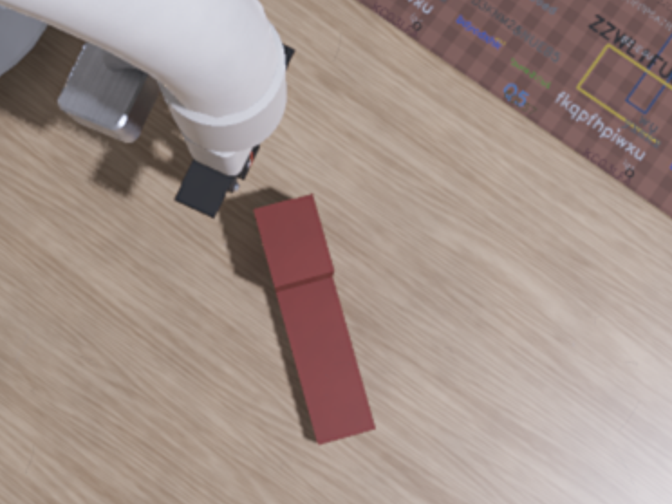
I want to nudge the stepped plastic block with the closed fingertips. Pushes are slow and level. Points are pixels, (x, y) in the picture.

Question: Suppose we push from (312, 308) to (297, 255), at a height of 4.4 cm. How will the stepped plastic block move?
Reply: It slides along with almost no turn.

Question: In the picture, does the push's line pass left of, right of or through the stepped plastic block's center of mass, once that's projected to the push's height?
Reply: Through it

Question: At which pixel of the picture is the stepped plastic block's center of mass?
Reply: (306, 292)

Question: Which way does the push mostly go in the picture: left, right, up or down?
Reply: up
